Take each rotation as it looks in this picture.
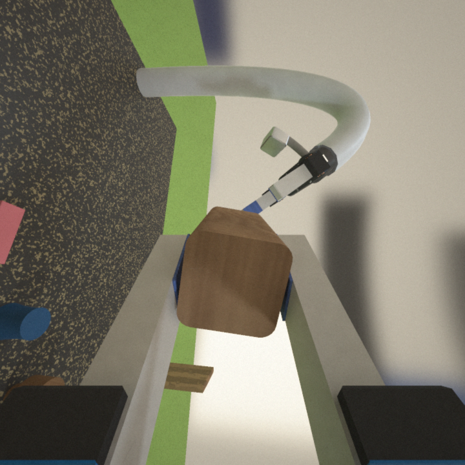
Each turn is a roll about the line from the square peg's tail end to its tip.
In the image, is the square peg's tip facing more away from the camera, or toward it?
away

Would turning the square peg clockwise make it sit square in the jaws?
no

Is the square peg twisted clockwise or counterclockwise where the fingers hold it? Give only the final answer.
clockwise
